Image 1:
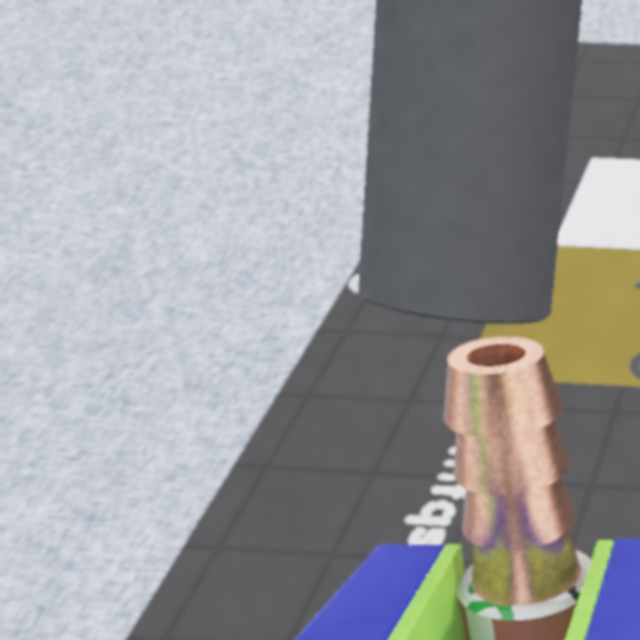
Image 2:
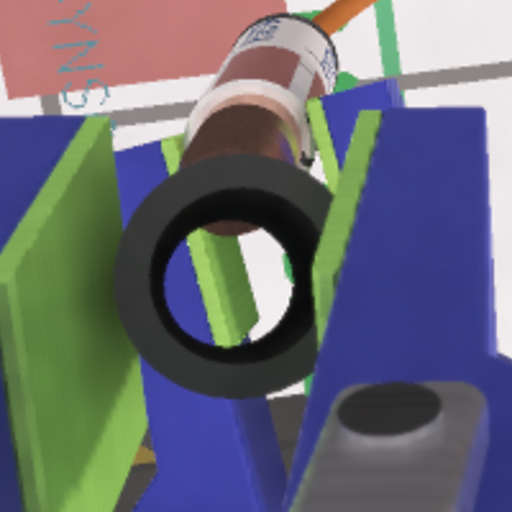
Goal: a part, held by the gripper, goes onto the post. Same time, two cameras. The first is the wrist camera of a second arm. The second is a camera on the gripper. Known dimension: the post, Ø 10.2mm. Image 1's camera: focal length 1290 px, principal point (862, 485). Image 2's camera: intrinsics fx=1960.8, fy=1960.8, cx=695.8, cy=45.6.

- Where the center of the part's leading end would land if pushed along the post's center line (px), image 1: (468, 385)
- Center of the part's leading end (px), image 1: (456, 305)
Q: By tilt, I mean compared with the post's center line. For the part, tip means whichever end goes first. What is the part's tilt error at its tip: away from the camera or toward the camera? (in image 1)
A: The tip is off by 10° toward the camera.
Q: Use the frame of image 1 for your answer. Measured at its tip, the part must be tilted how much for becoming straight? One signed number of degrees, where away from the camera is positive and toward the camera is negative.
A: +10°
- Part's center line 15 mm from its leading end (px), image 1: (472, 111)
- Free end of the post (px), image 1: (496, 354)
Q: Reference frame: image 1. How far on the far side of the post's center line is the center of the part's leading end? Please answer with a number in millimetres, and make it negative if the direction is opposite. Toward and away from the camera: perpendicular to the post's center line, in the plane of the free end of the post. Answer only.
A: -5.8
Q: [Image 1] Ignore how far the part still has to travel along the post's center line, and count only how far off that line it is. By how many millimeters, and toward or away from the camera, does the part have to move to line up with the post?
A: 5.8 mm away from the camera.
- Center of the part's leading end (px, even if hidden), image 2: (229, 283)
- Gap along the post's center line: 7.0 mm
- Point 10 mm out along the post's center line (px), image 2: (217, 218)
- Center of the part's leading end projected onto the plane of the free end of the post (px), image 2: (236, 263)
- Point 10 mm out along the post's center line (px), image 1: (480, 243)
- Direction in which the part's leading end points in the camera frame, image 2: [-0.24, 0.13, 0.96]
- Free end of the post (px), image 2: (228, 192)
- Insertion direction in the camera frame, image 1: [-0.01, 0.87, 0.48]
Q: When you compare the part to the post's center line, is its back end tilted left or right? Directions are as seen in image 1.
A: Right
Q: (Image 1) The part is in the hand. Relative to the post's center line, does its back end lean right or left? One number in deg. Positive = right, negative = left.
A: 13
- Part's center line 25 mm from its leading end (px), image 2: (233, 280)
